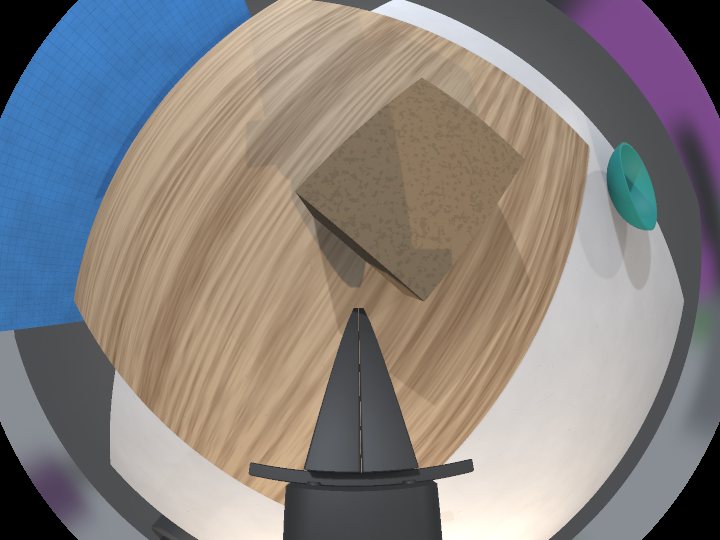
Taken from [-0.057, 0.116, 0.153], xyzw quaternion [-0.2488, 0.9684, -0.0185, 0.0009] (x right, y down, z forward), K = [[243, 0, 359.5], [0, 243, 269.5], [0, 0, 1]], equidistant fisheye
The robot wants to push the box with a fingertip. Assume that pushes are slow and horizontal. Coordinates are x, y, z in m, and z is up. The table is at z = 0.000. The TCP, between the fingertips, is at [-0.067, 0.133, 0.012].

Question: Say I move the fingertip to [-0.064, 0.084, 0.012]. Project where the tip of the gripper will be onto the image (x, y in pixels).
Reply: [393, 236]

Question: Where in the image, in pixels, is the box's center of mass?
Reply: [416, 183]

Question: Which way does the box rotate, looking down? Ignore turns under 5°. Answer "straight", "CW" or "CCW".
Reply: straight
